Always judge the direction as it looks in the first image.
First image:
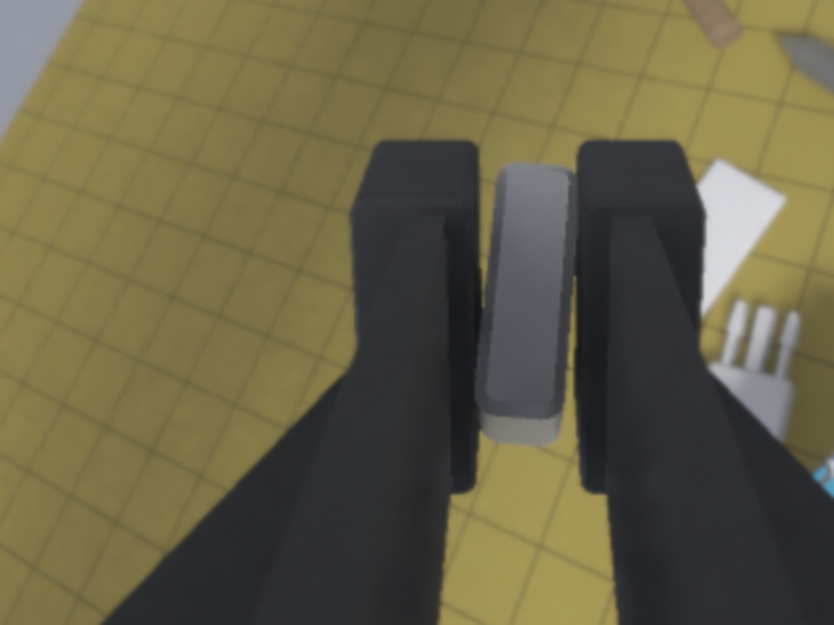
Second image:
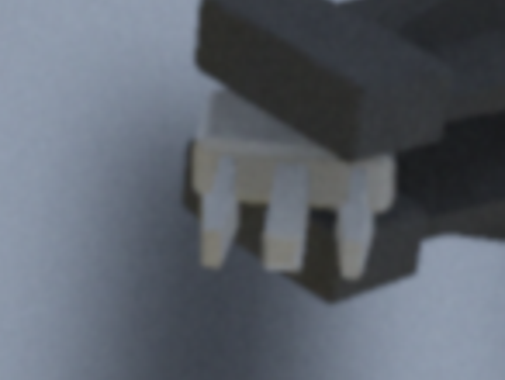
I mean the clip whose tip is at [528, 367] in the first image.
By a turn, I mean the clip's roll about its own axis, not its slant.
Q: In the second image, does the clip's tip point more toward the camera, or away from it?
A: toward
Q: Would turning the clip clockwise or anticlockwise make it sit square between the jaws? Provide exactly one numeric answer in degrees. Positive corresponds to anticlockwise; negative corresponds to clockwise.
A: 5
